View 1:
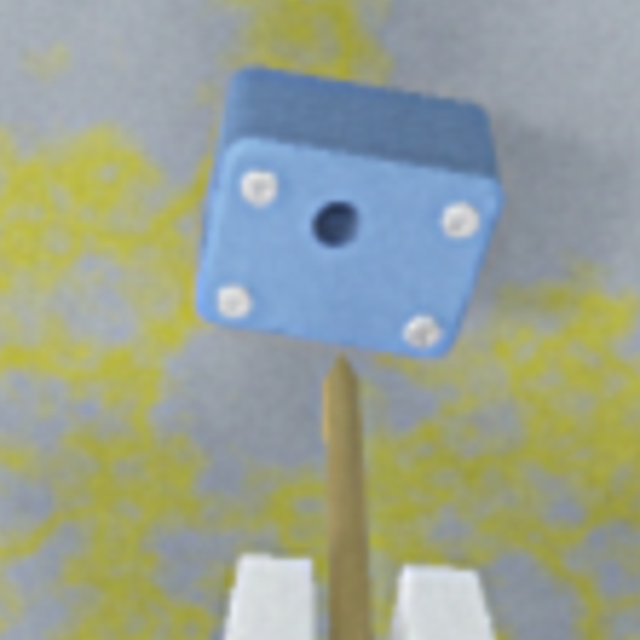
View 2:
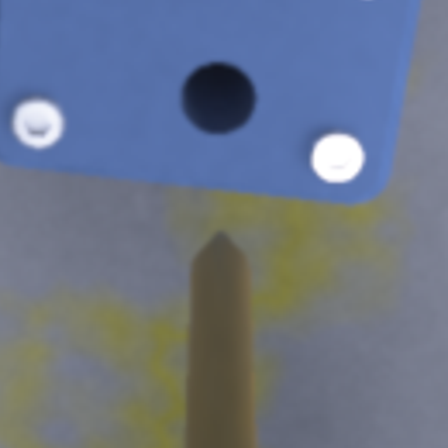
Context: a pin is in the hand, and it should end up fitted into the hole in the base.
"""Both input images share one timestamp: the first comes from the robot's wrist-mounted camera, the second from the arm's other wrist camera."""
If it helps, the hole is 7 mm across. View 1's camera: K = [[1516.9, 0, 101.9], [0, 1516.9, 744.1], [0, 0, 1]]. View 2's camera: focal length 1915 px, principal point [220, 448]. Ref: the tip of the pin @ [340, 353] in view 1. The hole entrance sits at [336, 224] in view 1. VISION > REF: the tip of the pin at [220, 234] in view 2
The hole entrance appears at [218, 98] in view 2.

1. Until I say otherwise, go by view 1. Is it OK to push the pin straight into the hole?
Yes. It's lined up and straight, so slide it straight in.
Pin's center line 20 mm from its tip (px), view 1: [344, 452]
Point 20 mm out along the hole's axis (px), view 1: [340, 302]
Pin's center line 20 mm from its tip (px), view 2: [220, 350]
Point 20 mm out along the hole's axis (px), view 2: [217, 181]
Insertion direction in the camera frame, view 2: [0.00, -0.50, 0.87]
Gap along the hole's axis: 31.4 mm
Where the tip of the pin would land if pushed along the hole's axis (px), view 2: [220, 96]
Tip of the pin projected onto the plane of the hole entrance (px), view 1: [335, 225]
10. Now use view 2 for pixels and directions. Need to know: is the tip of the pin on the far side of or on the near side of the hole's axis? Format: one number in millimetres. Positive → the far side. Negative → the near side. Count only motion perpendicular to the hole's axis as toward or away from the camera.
-0.2
